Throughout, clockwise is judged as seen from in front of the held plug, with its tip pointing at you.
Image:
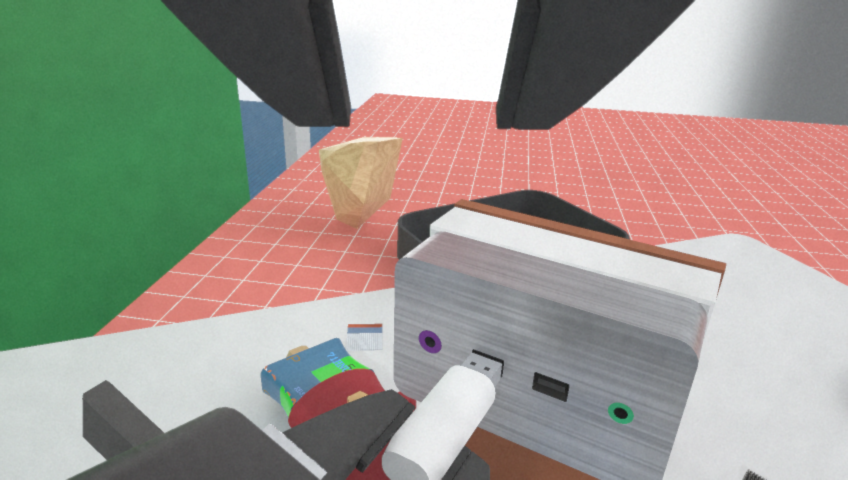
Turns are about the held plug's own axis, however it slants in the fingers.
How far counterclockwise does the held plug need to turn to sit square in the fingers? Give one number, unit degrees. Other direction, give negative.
21

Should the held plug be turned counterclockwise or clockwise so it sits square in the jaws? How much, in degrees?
Counterclockwise, 21 deg
